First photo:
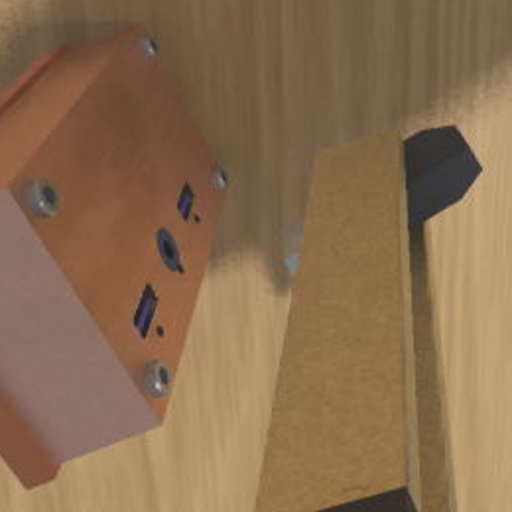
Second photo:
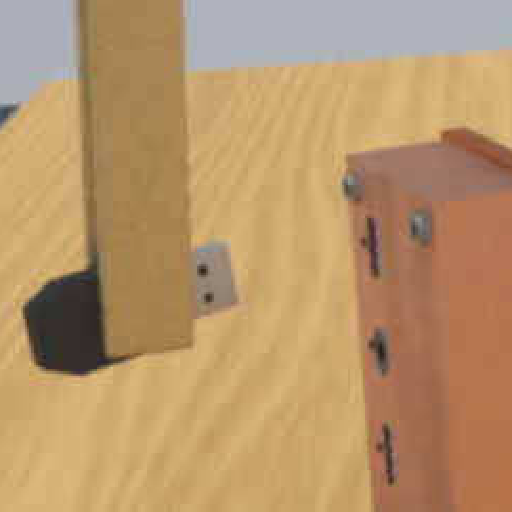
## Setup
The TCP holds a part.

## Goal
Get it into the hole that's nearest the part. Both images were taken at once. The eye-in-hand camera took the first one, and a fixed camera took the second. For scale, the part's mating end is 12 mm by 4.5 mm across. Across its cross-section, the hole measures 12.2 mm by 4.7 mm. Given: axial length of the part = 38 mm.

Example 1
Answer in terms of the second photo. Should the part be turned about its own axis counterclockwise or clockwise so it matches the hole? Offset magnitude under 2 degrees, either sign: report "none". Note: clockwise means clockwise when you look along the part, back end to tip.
none
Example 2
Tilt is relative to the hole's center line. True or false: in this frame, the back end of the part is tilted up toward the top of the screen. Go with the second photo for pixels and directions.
False
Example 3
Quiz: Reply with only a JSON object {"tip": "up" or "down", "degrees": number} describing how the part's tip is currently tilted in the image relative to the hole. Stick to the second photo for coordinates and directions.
{"tip": "up", "degrees": 9}
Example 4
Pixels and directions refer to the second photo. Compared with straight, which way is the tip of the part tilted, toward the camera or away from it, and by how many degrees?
Away from the camera, 6°
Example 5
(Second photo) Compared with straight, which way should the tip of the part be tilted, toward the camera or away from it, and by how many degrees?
Toward the camera, 6°
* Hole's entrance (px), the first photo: (145, 310)
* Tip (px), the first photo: (288, 255)
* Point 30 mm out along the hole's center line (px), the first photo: (298, 251)
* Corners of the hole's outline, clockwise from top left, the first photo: (147, 280), (158, 300), (144, 341), (131, 321)
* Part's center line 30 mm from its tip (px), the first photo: (430, 169)
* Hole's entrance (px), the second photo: (373, 247)
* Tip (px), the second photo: (228, 272)
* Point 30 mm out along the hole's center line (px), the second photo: (219, 274)
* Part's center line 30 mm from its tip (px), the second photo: (76, 324)
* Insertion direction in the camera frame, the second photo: [0.90, -0.11, 0.42]
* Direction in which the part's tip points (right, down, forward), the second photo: [0.82, -0.24, 0.52]
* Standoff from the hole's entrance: 28.2 mm
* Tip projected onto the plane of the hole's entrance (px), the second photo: (373, 247)
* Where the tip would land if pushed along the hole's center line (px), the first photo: (145, 309)
